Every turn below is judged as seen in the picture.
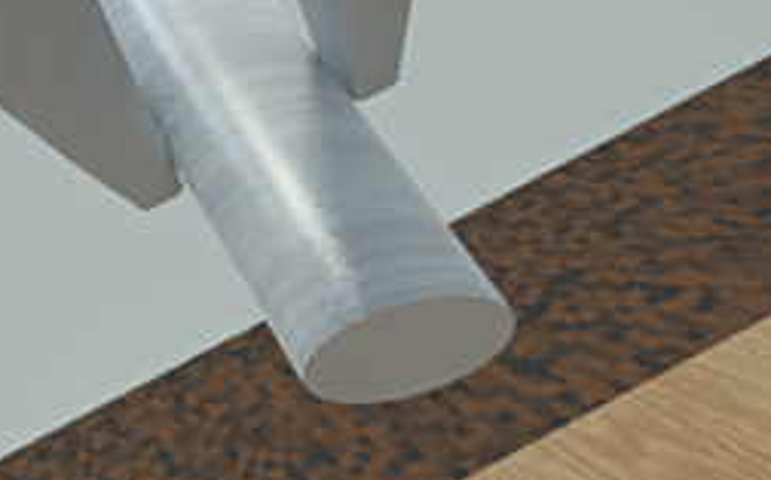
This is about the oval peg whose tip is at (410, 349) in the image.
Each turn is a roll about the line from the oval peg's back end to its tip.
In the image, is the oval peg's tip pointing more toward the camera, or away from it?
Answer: toward

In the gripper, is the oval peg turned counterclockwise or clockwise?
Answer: clockwise

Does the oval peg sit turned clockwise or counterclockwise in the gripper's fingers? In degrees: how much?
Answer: 18.2° clockwise
